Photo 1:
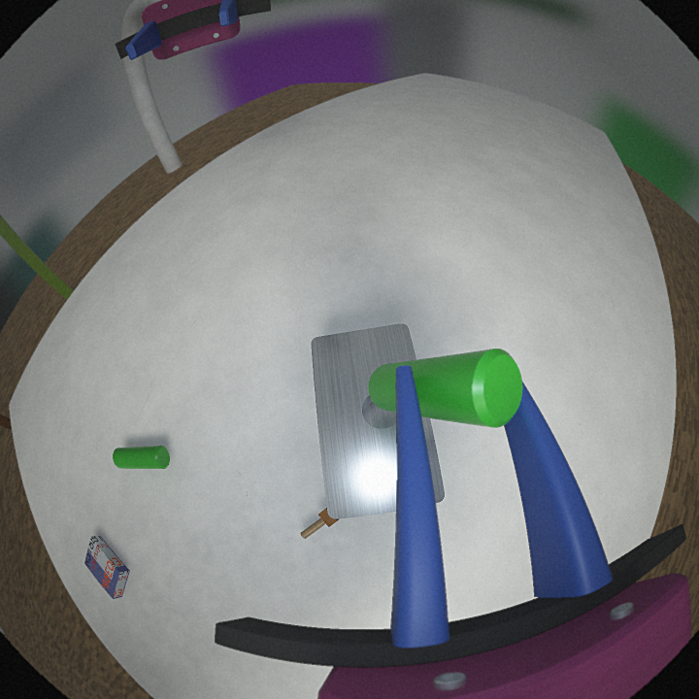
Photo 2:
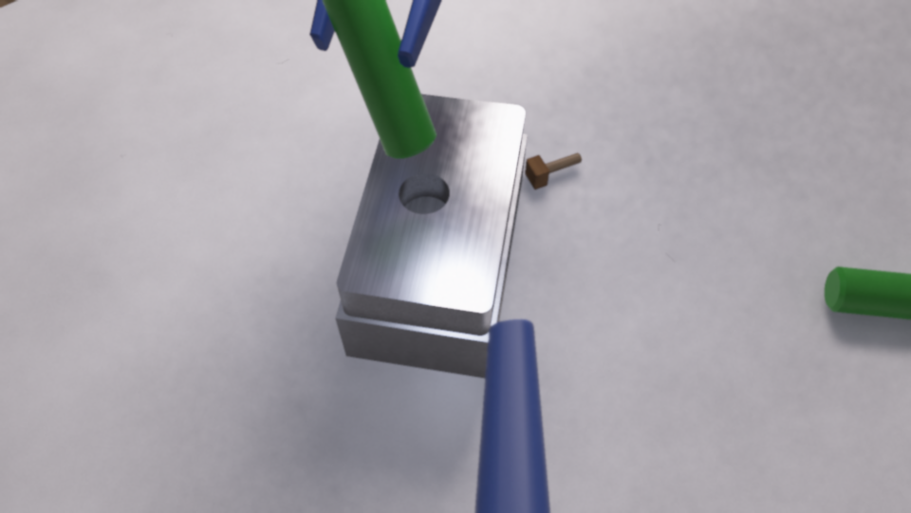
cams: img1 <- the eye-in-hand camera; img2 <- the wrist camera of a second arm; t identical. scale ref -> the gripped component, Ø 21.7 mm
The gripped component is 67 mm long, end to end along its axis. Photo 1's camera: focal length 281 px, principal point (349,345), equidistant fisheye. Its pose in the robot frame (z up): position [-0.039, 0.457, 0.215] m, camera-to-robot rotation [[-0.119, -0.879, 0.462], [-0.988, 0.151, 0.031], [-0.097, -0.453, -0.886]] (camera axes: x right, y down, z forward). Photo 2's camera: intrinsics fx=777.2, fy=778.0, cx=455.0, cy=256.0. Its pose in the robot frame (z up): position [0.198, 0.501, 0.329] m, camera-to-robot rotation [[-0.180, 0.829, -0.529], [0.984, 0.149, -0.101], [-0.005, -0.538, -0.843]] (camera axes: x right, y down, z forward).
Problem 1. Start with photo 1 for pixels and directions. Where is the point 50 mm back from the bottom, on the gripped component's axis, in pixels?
(462,388)
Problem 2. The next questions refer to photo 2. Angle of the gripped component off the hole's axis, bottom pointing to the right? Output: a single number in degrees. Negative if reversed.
+16
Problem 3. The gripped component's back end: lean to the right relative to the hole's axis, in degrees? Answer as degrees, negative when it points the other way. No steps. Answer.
-16
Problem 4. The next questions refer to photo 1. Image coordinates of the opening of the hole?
(381,409)
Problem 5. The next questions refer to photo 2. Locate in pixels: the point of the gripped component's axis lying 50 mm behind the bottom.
(365,27)
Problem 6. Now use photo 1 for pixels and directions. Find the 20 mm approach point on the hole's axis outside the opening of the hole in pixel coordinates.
(382,400)
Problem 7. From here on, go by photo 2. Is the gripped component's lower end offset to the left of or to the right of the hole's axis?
Left
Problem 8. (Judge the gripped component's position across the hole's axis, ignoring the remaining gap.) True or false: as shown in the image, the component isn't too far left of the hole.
False
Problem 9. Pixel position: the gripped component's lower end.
(412,147)
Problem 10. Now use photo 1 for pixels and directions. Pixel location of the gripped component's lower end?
(387,387)
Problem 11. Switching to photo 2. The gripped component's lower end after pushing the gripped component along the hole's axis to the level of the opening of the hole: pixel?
(416,196)
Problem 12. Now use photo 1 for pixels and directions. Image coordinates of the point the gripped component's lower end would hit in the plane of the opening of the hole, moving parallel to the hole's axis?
(386,404)
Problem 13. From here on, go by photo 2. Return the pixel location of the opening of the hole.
(424,193)
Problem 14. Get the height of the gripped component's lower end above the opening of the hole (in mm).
32 mm
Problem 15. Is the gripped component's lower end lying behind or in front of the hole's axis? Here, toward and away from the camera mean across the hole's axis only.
In front
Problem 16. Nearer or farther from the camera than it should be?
nearer
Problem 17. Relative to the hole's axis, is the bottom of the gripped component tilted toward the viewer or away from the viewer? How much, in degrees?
Toward, 28°
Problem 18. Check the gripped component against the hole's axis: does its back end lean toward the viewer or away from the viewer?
Away
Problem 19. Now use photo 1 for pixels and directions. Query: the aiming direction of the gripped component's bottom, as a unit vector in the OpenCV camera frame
[-0.35, 0.12, 0.93]
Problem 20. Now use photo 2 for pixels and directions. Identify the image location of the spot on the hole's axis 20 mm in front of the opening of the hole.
(422,163)
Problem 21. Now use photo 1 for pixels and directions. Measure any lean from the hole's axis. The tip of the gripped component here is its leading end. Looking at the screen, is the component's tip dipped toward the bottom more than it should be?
No
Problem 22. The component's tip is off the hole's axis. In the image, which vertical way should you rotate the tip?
Down
